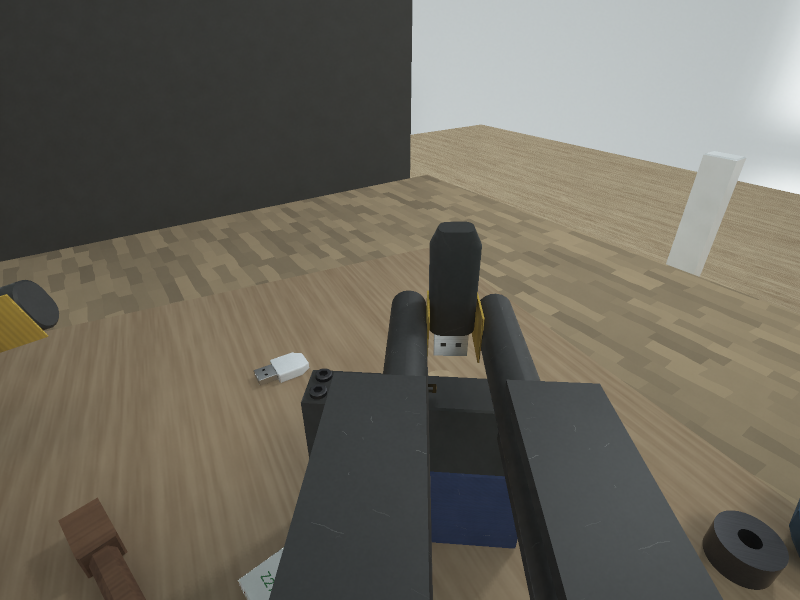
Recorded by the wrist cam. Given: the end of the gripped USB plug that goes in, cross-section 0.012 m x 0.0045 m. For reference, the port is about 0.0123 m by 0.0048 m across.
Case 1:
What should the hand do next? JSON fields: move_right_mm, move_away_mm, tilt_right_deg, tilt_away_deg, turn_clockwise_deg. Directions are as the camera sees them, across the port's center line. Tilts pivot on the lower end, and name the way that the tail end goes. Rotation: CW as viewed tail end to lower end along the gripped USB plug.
{"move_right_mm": -10.2, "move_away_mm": -3.8, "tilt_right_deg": 1, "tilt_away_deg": 8, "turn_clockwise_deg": 2}
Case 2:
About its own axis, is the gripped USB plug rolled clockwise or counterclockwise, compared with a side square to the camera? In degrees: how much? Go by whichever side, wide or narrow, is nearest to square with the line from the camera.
5° counterclockwise
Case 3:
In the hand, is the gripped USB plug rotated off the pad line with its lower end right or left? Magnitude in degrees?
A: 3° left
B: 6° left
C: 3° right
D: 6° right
C
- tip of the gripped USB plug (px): (449, 351)
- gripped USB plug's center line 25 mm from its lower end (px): (452, 297)
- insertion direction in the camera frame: [0.00, 0.85, 0.52]
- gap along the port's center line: 14.7 mm
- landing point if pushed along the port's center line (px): (447, 382)
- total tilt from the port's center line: 8°
